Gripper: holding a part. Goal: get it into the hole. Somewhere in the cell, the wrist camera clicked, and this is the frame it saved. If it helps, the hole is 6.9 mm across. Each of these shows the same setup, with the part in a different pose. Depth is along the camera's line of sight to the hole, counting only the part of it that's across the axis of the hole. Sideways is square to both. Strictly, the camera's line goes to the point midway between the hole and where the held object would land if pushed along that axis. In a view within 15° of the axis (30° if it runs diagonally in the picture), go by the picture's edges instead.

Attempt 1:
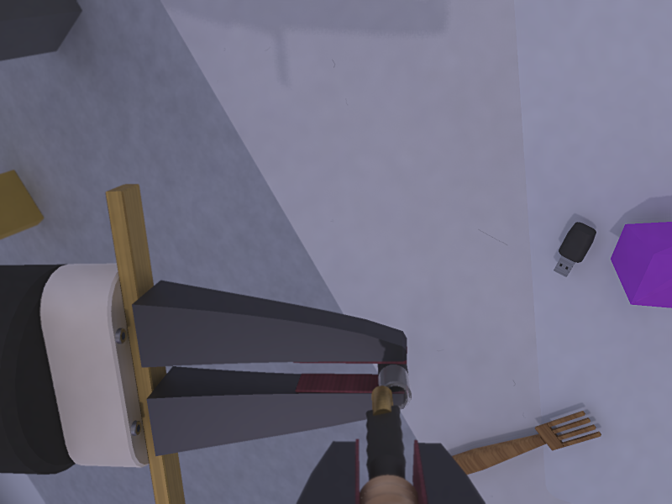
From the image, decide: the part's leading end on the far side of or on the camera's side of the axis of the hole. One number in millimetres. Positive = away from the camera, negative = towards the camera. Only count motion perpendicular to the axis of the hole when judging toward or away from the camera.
-2.2

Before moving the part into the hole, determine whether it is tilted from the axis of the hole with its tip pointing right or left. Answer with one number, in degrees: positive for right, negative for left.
0.0

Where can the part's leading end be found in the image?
(381, 394)

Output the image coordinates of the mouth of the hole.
(395, 396)

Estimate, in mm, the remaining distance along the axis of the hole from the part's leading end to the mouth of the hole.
2.1 mm

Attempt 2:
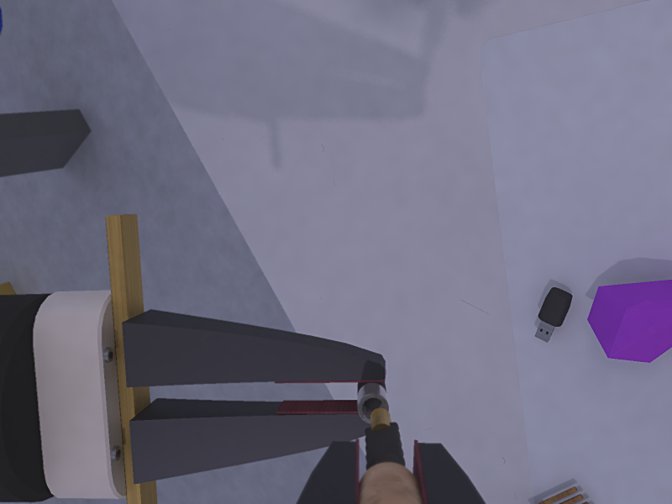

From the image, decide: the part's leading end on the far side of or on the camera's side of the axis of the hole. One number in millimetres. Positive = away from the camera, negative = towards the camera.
0.6

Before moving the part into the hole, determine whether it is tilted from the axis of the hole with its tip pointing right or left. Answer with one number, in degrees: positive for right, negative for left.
0.0

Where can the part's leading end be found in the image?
(380, 417)

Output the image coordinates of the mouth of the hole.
(373, 408)

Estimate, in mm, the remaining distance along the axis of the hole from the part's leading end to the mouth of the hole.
6.3 mm

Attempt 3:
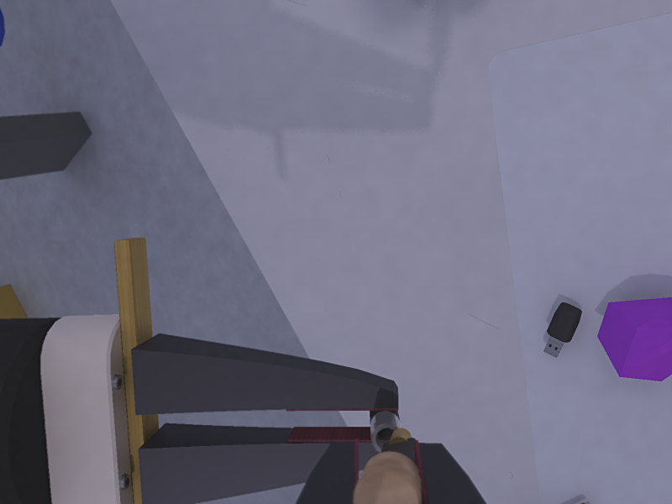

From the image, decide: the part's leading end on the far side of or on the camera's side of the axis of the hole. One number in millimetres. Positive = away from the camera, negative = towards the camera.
-1.3

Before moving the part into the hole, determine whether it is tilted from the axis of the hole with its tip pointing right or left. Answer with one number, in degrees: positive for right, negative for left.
5.3

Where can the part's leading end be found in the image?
(401, 438)

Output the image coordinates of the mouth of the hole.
(387, 439)

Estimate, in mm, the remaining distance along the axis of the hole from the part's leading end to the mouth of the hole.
3.8 mm

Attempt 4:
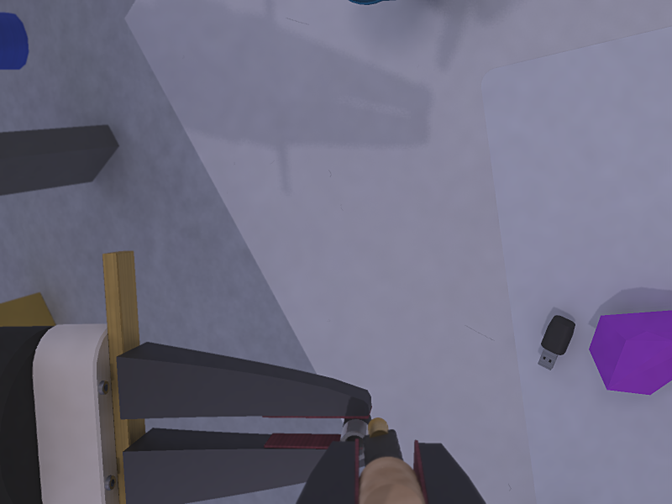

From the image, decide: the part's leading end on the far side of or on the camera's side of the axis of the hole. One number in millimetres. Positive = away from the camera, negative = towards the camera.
-10.2

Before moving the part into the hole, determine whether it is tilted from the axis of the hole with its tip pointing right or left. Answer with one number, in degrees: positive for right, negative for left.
-3.0

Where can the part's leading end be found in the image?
(378, 427)

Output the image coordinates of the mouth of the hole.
(354, 446)

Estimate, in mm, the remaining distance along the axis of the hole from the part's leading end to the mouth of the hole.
9.4 mm

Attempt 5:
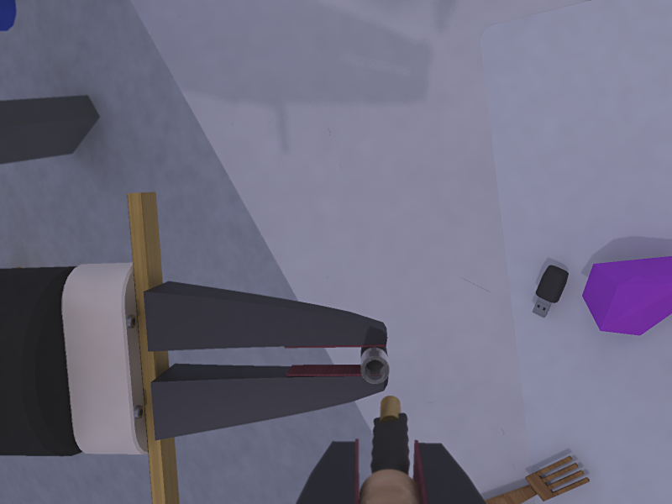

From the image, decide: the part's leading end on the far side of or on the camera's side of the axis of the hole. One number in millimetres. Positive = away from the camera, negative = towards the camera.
3.8

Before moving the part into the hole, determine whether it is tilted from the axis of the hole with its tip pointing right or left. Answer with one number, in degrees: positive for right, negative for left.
3.1

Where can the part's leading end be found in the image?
(390, 404)

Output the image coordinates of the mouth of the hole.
(375, 370)

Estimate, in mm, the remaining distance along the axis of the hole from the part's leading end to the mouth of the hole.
23.3 mm

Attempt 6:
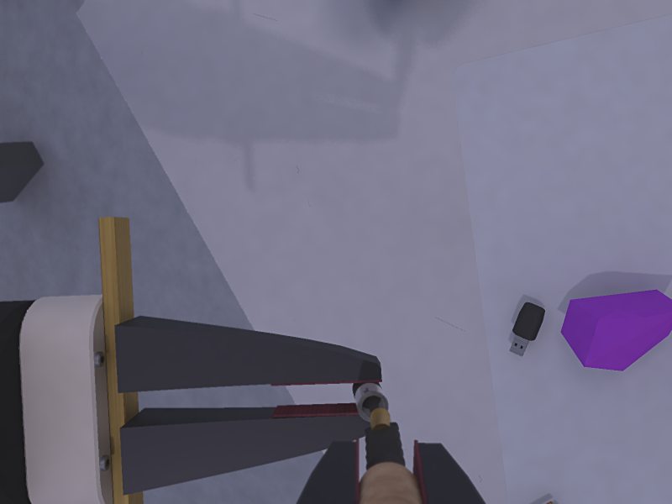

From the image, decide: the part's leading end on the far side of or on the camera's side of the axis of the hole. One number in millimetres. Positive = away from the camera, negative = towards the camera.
1.7

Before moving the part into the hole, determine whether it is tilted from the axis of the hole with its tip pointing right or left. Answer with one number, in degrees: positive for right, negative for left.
5.3

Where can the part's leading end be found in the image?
(380, 417)

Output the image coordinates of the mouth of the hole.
(373, 407)

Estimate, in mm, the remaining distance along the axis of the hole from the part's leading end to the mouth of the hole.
6.8 mm

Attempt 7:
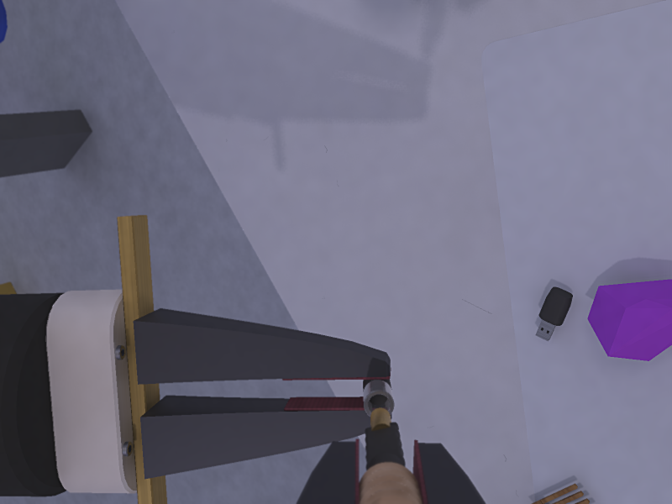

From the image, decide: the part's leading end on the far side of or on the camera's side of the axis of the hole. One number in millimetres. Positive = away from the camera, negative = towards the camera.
0.0

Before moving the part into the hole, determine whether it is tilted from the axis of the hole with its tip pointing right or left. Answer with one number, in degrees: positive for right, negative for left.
0.0

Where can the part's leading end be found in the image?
(380, 417)

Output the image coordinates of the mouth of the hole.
(379, 405)

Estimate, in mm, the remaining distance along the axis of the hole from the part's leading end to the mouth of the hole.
11.1 mm

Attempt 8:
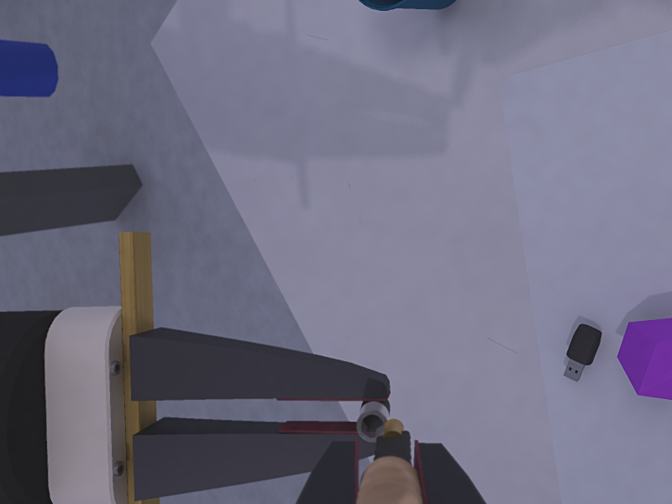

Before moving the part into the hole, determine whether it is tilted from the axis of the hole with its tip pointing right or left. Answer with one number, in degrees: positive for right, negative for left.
0.0

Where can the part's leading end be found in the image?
(394, 428)

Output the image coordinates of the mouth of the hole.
(372, 426)

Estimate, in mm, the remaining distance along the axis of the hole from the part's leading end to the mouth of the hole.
1.5 mm
